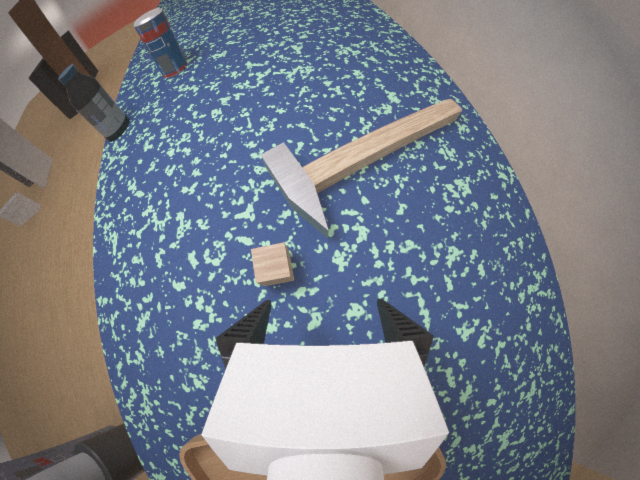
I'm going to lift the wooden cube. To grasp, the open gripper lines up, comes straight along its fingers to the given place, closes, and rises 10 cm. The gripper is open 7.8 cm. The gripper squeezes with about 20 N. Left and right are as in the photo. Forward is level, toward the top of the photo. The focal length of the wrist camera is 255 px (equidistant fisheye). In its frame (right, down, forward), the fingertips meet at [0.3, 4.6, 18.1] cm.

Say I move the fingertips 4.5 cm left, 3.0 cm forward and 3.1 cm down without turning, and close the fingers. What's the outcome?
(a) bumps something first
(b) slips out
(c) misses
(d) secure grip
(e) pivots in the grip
d

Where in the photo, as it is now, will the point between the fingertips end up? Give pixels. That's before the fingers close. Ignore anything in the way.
[273, 269]

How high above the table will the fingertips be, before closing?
2.8 cm

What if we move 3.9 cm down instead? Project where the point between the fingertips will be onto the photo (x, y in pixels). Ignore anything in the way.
[324, 304]

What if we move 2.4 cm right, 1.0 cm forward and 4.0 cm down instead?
[350, 292]

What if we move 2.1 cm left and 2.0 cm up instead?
[292, 301]

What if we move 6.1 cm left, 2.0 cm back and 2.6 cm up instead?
[229, 328]

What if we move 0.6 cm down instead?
[324, 303]
